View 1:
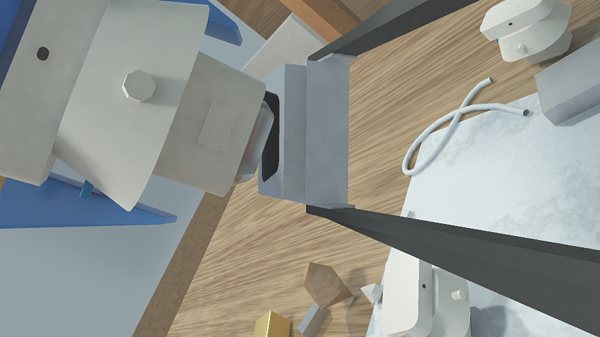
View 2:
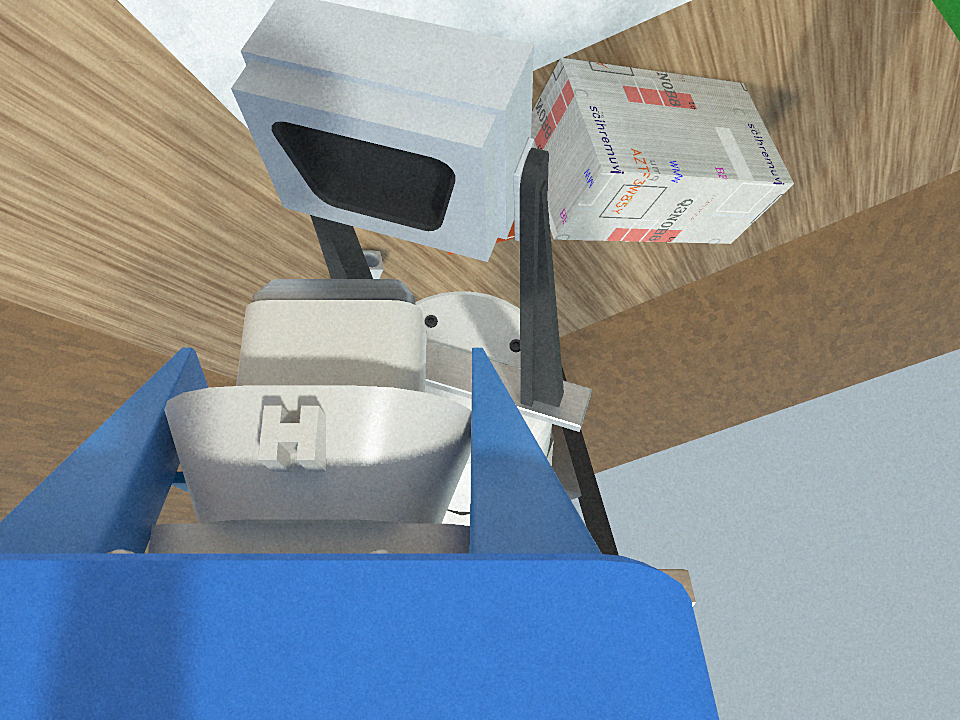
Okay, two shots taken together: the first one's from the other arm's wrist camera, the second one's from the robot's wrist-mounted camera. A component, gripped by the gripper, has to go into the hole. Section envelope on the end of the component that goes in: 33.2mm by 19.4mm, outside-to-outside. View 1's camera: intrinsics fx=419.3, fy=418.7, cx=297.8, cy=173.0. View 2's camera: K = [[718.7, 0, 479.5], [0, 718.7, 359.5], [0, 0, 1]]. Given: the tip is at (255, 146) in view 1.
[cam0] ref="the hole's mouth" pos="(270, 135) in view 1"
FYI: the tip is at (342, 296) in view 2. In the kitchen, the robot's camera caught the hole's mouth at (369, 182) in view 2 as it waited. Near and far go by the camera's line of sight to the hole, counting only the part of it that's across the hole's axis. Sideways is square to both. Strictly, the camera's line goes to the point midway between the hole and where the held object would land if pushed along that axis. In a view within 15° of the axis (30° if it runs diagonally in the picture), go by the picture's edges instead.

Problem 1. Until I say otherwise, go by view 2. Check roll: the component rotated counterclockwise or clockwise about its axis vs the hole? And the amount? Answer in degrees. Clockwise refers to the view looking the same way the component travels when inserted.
3.2° clockwise
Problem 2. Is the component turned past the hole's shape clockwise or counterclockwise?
clockwise
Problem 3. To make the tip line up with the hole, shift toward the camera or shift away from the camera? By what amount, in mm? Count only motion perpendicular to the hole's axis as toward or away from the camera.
25.0 mm toward
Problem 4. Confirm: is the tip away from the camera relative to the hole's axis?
yes
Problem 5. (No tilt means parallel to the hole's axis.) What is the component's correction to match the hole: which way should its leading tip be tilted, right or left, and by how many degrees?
Right, 19.6 degrees
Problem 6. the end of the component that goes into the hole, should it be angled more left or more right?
right
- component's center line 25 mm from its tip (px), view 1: (178, 115)
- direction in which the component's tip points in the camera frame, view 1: [0.84, 0.33, 0.43]
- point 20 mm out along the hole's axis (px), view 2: (325, 265)
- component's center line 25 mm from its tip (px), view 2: (333, 407)
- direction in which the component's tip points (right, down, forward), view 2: [0.00, -0.94, 0.35]
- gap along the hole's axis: 12.5 mm
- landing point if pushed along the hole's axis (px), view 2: (364, 250)
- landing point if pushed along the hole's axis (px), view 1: (292, 147)
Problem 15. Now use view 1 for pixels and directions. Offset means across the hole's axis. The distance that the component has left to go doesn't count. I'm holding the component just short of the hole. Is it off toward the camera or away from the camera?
It's off toward the camera.
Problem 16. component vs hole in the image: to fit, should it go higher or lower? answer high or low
high
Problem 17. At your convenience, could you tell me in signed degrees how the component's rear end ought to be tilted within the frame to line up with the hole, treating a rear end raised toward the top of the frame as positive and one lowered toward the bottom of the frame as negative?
-19.2°
